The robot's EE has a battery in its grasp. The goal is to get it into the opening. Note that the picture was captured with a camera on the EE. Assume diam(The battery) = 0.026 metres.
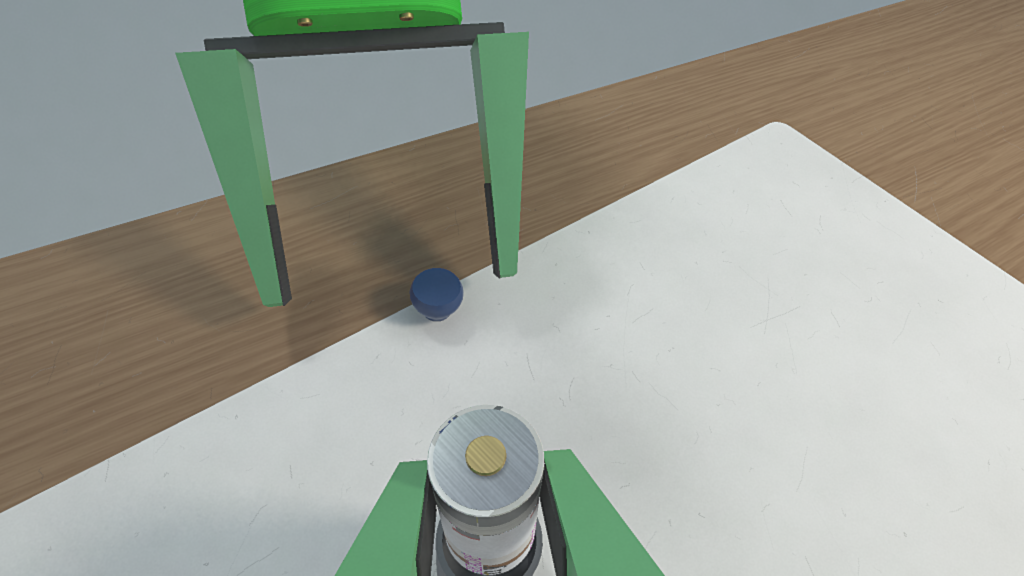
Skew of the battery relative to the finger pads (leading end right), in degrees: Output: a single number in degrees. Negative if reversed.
0
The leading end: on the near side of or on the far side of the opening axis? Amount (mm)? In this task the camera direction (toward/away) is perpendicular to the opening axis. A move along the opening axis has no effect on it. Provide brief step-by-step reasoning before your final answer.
Leading end at [490, 526], opening at [489, 538]
Gap along the axis ≈ 6.6 mm
Pushed straight in, it lands at [488, 532]
Its miss has a component of 5.3 px to the far side
Scale that way ≈ 3.53 px/mm
Offset = 5.3 / 3.53 = 1.5 mm
Answer: Far side, 1.5 mm
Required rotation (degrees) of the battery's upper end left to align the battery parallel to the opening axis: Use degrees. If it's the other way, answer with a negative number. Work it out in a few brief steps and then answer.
Leading end at [490, 526]
50 mm back along its center line: [485, 456]
If it were straight, that would be at [504, 460]
The difference has a component of 19.0 px left
At about 4.52 px/mm, that's 19.0 / 4.52 = 4.2 mm
Its upper end leans asin(4.2 / 50) = 5° that way, so its leading end points right
Answer: -5
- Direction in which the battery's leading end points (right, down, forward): [-0.01, 0.62, 0.78]
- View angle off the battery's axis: 17 deg
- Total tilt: 5 deg
